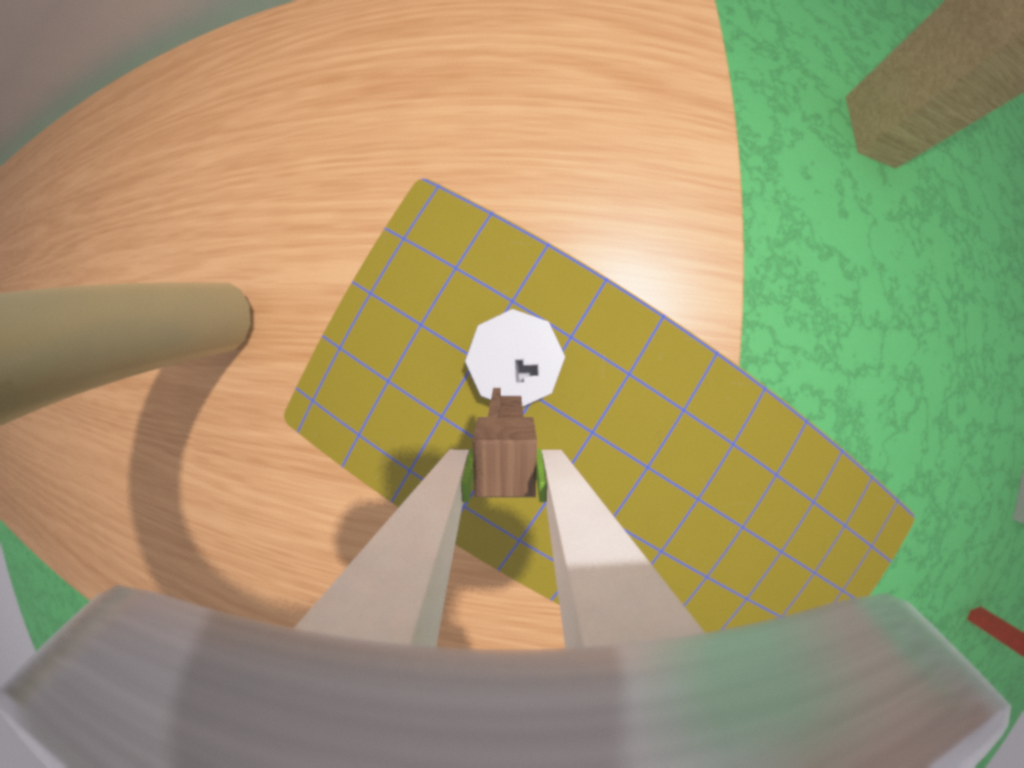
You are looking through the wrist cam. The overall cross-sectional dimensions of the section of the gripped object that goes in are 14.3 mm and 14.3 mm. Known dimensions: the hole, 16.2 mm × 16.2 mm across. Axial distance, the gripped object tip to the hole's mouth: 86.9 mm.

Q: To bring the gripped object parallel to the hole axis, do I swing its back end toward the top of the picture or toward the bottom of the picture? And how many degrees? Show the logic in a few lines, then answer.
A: Tip at x=507, y=400
50 mm back along its center line: x=506, y=433
If it were straight, that would be at x=494, y=410
The difference has a component of 23.6 px toward the bottom of the picture
At about 2.53 px/mm, that's 23.6 / 2.53 = 9.3 mm
Its back end leans asin(9.3 / 50) = 11° that way, so its tip points toward the top of the picture
=> Up, 11°

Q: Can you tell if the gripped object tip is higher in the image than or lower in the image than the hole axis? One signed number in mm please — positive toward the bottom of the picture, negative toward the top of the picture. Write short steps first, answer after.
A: Tip at x=507, y=400, hole at x=526, y=370
Gap along the axis ≈ 86.9 mm
Pushed straight in, it lands at x=519, y=392
Its miss has a component of 21.4 px toward the bottom of the picture
Scale that way ≈ 1.42 px/mm
Offset = 21.4 / 1.42 = 15.1 mm
=> 15.1

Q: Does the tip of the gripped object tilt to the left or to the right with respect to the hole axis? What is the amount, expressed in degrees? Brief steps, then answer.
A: Tip at x=507, y=400
50 mm back along its center line: x=506, y=433
If it were straight, that would be at x=494, y=410
The difference has a component of 11.5 px to the right
At about 2.54 px/mm, that's 11.5 / 2.54 = 4.5 mm
Its back end leans asin(4.5 / 50) = 5° that way, so its tip points to the left
=> Left, 5°

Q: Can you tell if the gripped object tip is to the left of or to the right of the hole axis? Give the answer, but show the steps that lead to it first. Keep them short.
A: Tip at x=507, y=400, hole at x=526, y=370
Gap along the axis ≈ 86.9 mm
Pushed straight in, it lands at x=519, y=392
Its miss has a component of 6.7 px to the left
Scale that way ≈ 1.42 px/mm
Offset = 6.7 / 1.42 = 4.7 mm
=> Left

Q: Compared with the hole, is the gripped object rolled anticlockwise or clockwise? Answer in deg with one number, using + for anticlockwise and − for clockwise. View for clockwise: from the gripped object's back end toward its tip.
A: -3

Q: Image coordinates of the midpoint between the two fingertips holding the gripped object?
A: x=505, y=457

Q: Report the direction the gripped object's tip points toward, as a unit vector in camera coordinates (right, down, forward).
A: [0.00, -0.22, 0.98]

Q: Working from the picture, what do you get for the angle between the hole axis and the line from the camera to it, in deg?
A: 3°

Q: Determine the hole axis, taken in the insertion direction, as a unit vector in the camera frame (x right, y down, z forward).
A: [0.09, -0.04, 1.00]
